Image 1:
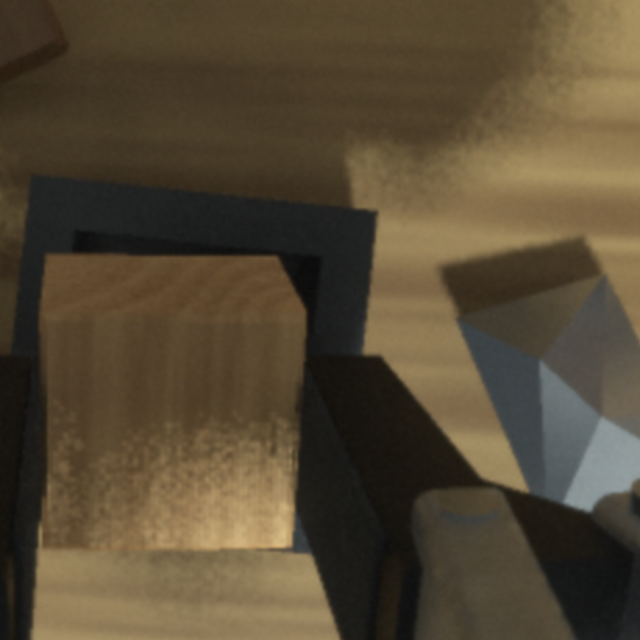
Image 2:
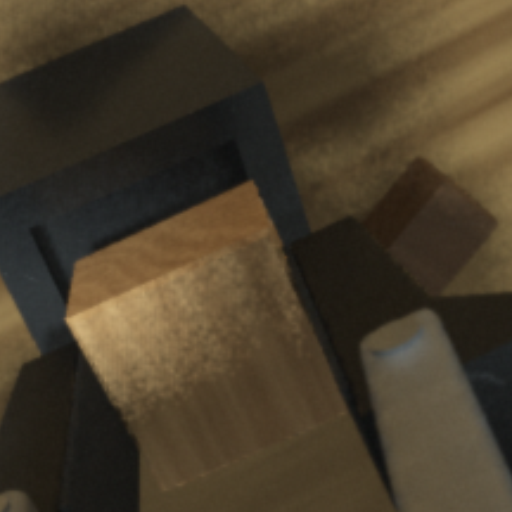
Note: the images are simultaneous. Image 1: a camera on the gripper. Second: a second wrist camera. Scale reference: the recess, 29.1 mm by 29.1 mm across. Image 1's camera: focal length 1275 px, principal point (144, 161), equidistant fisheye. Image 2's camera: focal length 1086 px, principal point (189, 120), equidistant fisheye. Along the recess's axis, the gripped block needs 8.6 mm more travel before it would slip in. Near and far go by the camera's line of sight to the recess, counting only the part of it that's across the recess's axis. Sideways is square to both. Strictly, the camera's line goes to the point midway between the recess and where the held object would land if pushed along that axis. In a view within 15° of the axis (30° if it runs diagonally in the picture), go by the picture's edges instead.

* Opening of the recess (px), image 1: (183, 367)
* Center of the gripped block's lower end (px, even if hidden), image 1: (159, 361)
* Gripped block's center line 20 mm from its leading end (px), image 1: (170, 434)
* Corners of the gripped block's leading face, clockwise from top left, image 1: (52, 259), (269, 260), (259, 457), (53, 457)
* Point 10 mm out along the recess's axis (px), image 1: (177, 374)
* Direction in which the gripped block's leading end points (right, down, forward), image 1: [-0.04, -0.20, 0.98]
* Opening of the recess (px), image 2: (167, 270)
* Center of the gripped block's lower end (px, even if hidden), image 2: (204, 301)
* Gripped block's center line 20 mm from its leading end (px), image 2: (214, 365)
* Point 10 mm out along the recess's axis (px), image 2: (189, 309)
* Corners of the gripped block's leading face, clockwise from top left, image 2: (82, 262), (249, 185), (321, 338), (162, 409)
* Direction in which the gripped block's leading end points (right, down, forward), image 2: [-0.04, -0.20, 0.98]
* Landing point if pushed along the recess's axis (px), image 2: (185, 269)
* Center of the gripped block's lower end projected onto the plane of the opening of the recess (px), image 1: (165, 356)
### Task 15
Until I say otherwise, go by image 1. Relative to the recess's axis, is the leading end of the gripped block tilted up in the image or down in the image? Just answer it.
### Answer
Up
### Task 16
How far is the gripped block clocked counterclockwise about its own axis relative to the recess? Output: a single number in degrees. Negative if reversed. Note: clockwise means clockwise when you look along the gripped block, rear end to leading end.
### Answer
5
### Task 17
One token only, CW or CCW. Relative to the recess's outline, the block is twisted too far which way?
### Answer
CCW
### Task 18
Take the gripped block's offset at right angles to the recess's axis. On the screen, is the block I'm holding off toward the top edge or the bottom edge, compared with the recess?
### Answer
top
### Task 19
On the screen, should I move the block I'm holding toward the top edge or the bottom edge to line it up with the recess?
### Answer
bottom
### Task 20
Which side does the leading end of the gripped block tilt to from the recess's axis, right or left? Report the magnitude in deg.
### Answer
Left, 8°
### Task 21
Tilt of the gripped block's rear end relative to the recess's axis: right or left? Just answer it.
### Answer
Right
